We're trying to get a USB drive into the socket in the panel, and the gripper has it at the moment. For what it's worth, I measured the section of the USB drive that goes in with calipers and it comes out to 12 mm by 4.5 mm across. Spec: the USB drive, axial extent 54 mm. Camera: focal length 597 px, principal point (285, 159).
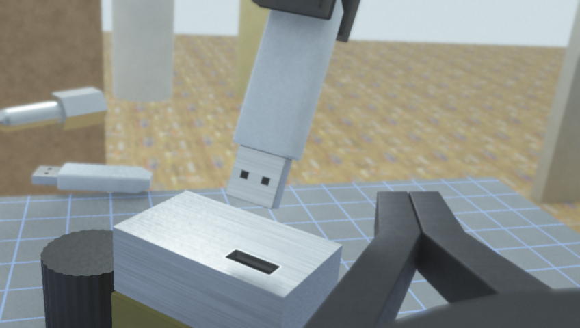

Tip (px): (251, 202)
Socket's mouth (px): (252, 261)
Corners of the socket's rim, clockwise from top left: (223, 257), (236, 249), (281, 266), (269, 275)
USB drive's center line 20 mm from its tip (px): (275, 118)
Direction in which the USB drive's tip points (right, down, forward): [-0.28, 0.96, -0.01]
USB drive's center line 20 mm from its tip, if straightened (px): (257, 118)
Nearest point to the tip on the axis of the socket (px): (255, 213)
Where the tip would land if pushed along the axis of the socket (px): (248, 249)
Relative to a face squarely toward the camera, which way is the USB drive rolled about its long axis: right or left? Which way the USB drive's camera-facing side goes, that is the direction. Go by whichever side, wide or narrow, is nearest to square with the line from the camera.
Left
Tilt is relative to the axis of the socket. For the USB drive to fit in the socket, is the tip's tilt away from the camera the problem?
No
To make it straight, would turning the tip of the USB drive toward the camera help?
No
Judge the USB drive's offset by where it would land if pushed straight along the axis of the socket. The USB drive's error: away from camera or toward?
Away from the camera.
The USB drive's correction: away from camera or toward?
Toward the camera.
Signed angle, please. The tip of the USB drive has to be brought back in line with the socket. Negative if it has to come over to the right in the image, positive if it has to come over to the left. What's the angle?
-12.0°
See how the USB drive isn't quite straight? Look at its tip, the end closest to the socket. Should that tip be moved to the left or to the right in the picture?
Right
